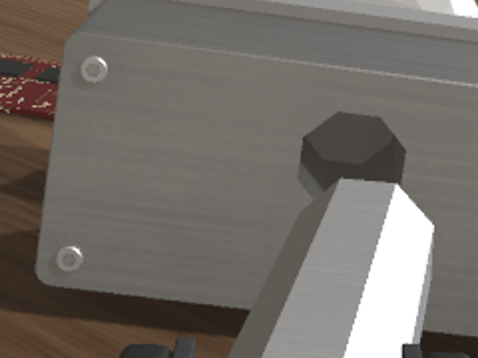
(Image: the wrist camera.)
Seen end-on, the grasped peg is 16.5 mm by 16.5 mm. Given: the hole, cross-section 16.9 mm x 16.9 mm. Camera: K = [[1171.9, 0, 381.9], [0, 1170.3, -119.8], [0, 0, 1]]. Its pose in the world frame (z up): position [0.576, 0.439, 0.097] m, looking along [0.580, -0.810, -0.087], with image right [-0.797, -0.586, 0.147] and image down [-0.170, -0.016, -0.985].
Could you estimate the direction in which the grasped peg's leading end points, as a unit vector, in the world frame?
[0.50, -0.87, 0.03]
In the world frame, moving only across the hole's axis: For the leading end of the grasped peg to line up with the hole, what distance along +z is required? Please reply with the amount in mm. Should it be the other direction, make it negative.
-6.3
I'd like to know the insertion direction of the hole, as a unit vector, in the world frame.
[0.63, -0.78, 0.00]
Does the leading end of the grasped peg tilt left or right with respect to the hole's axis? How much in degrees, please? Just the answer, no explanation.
Right, 9°
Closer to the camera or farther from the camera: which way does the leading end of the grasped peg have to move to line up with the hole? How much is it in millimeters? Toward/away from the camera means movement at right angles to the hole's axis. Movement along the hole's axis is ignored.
Farther, 6.2 mm
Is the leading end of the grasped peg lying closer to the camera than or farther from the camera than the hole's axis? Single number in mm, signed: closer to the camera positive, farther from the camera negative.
+6.2
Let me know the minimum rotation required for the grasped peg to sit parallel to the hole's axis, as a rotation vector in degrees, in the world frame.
[1, 1, 9]
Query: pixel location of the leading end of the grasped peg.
[364, 246]
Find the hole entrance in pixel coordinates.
[351, 164]
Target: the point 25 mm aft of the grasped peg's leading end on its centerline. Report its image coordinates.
[331, 347]
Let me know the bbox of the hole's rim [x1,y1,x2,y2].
[298, 112, 405, 216]
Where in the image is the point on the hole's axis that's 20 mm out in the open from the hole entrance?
[354, 210]
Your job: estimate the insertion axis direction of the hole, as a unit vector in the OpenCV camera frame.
[-0.05, -0.09, 0.99]
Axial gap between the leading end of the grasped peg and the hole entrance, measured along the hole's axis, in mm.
47.8 mm
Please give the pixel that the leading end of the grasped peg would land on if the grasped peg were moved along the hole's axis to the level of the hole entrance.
[355, 126]
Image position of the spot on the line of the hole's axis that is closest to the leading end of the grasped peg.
[360, 295]
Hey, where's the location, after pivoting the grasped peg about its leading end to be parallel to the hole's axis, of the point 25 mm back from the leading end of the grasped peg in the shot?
[372, 346]
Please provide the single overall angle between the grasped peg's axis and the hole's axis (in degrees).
9°
